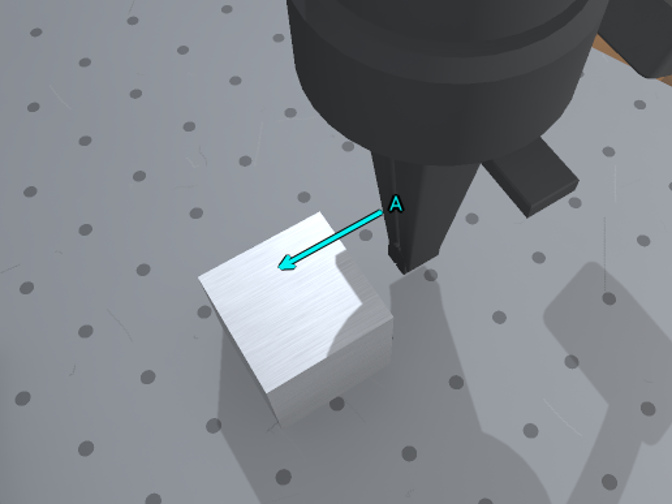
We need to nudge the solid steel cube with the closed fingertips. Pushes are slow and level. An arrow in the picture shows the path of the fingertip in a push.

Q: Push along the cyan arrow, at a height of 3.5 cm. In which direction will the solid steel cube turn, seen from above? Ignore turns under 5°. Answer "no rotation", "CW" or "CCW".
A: CCW
